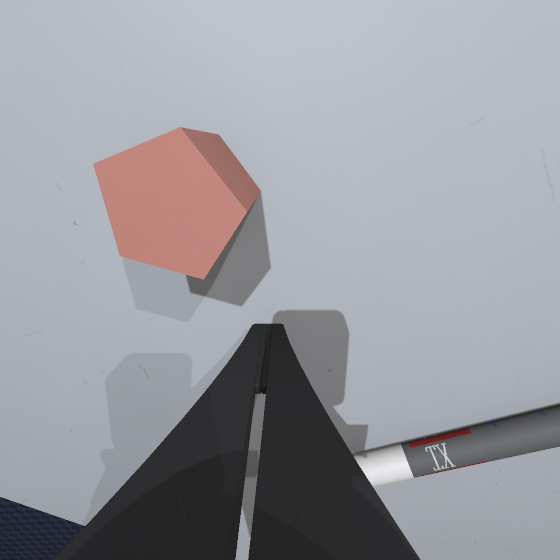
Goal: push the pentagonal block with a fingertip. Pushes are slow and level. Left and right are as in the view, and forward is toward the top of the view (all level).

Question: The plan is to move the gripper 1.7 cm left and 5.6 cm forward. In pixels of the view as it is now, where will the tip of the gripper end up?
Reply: [214, 190]

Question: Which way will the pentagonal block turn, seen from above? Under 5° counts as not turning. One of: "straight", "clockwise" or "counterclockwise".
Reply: straight

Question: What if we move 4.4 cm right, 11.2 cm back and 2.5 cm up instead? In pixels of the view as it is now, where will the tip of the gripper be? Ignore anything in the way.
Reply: [352, 531]

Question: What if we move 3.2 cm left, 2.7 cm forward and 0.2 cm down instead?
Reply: [187, 267]
